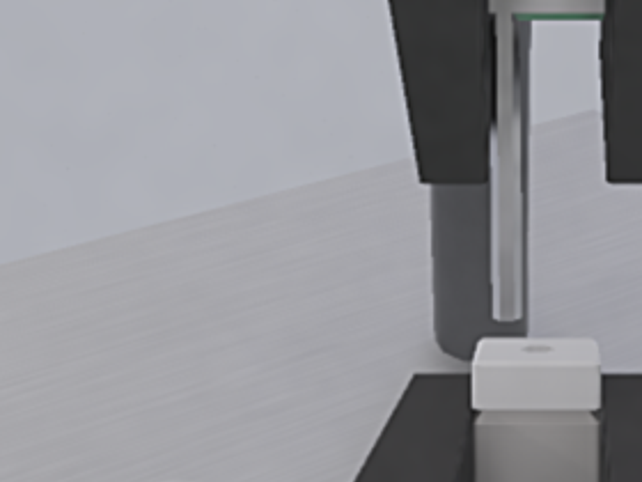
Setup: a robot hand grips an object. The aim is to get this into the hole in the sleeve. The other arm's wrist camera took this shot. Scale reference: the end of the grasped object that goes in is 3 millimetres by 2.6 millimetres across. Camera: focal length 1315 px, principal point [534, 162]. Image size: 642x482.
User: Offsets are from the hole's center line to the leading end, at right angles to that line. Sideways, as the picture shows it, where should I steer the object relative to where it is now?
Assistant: Further right
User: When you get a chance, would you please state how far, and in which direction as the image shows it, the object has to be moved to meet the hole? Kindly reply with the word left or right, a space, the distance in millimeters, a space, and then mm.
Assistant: right 3.0 mm
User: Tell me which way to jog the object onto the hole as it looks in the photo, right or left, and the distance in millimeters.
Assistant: Right, 3.0 millimeters
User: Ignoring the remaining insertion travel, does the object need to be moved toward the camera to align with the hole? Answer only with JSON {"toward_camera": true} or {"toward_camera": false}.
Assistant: {"toward_camera": true}
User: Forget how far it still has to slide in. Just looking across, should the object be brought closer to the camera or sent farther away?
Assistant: closer
